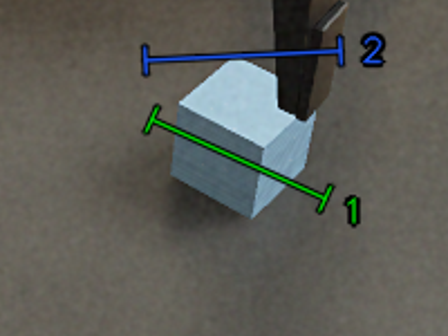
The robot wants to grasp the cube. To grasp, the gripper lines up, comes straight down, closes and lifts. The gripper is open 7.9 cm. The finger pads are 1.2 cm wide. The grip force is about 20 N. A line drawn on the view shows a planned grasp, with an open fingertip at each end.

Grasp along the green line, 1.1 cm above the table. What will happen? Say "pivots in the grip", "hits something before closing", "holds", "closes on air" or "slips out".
holds
